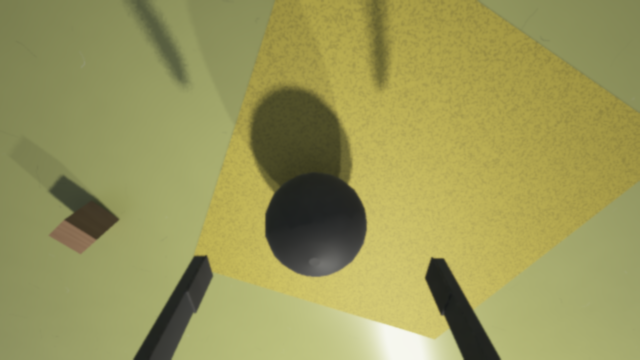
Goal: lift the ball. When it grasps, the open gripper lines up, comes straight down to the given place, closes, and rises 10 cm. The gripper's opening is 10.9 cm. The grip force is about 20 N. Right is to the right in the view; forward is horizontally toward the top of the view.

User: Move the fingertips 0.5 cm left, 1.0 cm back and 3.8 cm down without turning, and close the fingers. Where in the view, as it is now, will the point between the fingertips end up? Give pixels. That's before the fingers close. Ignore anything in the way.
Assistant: [311, 230]

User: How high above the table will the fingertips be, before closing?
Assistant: 4.1 cm

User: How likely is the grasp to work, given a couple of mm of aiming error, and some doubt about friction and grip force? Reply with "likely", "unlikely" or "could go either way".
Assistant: likely

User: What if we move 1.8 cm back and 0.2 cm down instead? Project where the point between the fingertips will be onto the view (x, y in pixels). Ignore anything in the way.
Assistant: [319, 286]

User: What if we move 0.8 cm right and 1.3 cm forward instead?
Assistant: [336, 247]

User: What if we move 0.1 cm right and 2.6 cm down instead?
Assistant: [320, 231]

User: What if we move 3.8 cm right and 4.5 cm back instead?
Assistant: [382, 319]
